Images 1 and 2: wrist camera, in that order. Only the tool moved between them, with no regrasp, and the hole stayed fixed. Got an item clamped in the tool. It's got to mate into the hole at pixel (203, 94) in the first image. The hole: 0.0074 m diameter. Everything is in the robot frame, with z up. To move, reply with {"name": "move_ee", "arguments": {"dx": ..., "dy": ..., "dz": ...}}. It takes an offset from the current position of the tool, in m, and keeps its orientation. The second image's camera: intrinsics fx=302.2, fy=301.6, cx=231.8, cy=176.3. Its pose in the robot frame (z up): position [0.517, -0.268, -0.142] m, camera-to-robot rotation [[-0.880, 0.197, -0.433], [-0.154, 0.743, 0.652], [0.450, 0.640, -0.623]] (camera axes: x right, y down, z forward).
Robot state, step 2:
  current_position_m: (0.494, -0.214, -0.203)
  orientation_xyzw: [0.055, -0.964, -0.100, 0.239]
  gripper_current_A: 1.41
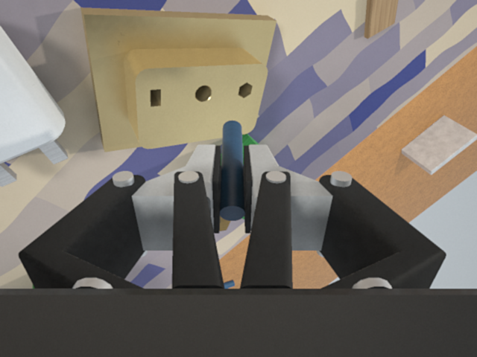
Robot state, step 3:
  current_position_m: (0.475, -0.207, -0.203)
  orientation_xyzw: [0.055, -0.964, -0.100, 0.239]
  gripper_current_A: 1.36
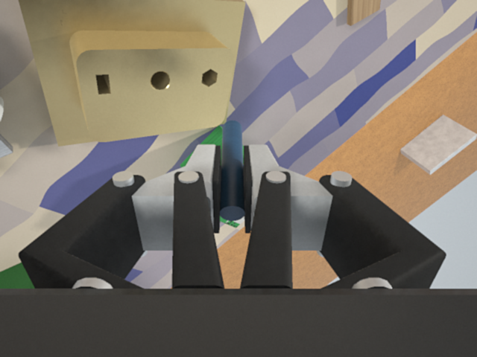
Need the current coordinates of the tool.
(0.475, -0.207, -0.203)
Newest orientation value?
[0.055, -0.964, -0.100, 0.239]
